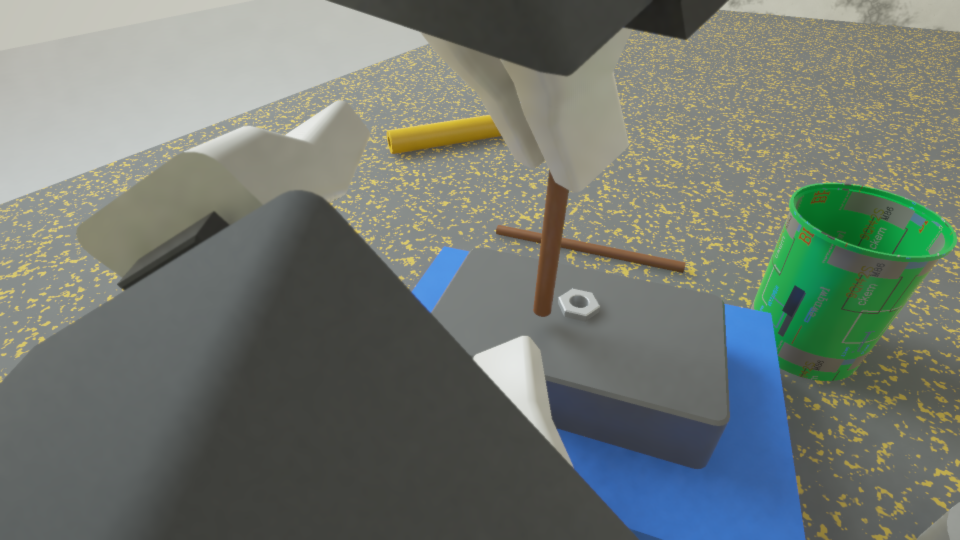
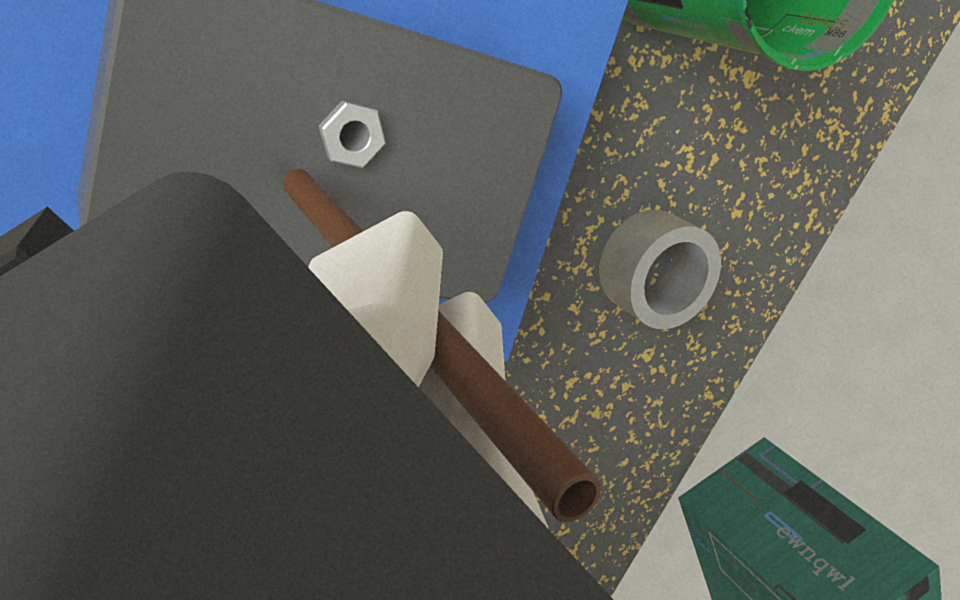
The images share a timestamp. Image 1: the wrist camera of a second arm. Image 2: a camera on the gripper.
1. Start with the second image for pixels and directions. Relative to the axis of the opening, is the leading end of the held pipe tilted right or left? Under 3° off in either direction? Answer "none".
none
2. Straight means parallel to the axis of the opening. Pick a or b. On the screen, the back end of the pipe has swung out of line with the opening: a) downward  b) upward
a
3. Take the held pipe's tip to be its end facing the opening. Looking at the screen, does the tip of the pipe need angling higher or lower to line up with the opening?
Lower
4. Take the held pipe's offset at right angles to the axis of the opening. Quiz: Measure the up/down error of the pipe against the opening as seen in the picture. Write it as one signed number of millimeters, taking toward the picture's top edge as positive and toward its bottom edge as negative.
-7.7 mm
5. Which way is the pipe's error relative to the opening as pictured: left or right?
Left
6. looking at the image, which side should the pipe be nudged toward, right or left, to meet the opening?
right
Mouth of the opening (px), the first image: [579, 301]
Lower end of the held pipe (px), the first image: [542, 310]
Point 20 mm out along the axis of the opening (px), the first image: [586, 255]
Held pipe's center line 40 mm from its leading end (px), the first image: [555, 210]
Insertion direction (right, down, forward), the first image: [0.01, 0.79, 0.61]
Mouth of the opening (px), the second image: [355, 136]
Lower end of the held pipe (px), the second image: [297, 182]
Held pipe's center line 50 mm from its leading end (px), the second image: [380, 276]
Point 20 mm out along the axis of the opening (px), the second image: [386, 159]
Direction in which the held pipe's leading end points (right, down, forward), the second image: [-0.45, -0.41, 0.79]
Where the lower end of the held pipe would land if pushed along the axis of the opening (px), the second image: [294, 179]
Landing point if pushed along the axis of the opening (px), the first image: [541, 316]
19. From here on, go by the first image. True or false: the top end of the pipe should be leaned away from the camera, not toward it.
True
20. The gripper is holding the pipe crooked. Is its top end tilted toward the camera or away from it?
toward
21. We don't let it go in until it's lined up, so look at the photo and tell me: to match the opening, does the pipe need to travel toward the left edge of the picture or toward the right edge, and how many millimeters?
Toward the right edge, 12.1 mm
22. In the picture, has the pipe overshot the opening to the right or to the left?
It has overshot to the left.
